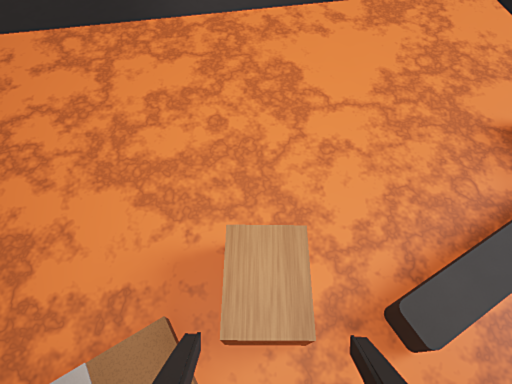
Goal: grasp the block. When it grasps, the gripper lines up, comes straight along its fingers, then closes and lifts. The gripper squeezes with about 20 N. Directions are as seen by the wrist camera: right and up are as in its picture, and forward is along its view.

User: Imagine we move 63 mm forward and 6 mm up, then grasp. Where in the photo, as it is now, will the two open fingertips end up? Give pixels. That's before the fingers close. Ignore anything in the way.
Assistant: [219, 284] and [320, 286]

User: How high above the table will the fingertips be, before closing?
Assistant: 5 mm

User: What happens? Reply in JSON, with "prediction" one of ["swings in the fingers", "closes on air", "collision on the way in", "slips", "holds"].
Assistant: {"prediction": "holds"}

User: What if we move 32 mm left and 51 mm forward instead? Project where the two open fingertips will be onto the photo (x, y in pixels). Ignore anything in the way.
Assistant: [162, 299] and [269, 302]

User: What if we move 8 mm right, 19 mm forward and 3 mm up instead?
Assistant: [224, 316] and [354, 318]

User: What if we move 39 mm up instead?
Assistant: [201, 250] and [349, 253]

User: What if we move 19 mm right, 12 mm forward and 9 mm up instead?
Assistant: [246, 309] and [382, 312]

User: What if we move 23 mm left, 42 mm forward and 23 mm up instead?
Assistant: [173, 265] and [286, 267]

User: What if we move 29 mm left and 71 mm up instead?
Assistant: [132, 173] and [280, 176]

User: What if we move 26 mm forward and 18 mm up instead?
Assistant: [210, 281] and [334, 284]
